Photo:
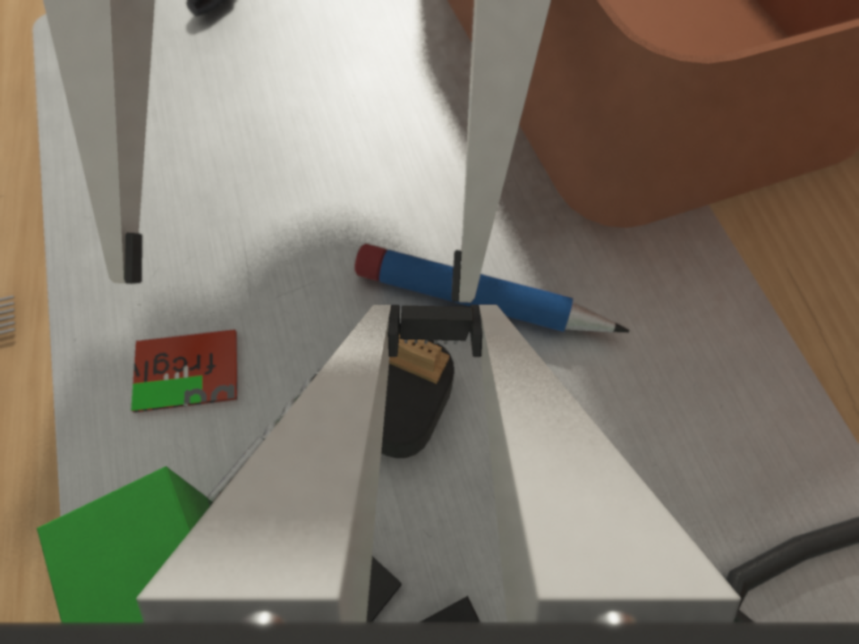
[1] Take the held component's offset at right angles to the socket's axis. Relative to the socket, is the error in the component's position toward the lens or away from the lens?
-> Toward the lens

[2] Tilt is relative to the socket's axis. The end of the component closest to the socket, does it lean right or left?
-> It leans left.

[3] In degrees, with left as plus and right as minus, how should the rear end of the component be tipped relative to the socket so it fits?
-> +3°

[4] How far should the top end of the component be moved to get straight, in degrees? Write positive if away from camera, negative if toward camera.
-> +8°

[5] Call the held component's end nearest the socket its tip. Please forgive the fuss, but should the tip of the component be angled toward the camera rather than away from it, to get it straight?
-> Yes

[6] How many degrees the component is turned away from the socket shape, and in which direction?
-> 25° counterclockwise

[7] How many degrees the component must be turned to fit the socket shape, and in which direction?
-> 25° clockwise

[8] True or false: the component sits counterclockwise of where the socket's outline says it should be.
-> True.

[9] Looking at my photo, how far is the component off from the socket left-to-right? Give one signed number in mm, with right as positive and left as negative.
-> +5.7 mm

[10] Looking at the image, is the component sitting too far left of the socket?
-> No

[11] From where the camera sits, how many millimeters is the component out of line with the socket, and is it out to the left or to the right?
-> 5.7 mm, to the right
